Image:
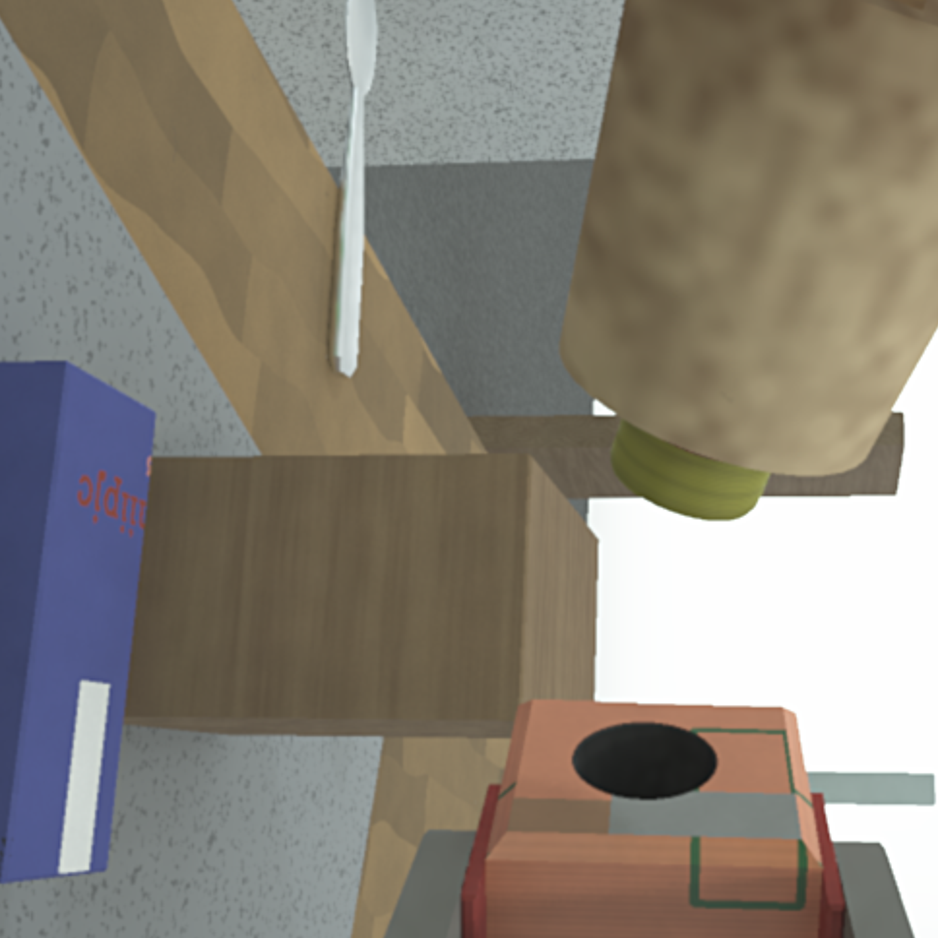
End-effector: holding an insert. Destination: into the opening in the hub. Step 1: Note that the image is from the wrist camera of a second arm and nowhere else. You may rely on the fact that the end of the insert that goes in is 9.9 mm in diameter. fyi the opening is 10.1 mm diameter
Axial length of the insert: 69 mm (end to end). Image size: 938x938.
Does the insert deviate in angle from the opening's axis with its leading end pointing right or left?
Left
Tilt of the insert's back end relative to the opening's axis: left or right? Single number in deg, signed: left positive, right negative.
-17
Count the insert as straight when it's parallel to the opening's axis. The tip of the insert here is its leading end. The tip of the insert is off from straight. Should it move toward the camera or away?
toward
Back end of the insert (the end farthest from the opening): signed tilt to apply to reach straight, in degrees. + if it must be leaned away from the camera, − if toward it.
6°
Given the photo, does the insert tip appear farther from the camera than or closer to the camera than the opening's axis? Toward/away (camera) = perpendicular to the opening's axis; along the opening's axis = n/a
Closer
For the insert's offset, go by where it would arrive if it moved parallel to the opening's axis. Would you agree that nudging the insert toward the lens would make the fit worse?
Yes
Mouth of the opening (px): (645, 759)
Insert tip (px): (682, 482)
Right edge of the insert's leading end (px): (752, 502)
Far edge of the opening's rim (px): (646, 723)
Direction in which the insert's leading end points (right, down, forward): [-0.31, 0.87, 0.38]
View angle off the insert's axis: 65 degrees
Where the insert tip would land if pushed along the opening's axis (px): (672, 804)
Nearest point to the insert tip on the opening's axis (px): (651, 451)
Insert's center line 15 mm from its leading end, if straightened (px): (689, 247)
